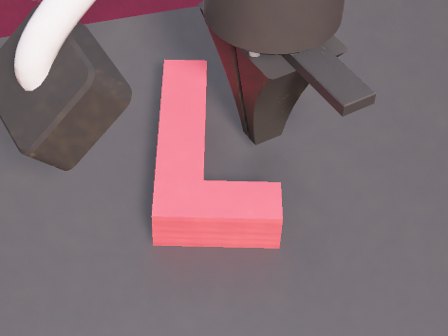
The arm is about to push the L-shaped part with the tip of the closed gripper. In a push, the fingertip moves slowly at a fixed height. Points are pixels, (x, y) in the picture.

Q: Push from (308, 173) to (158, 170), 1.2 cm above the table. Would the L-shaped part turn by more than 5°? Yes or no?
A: Yes
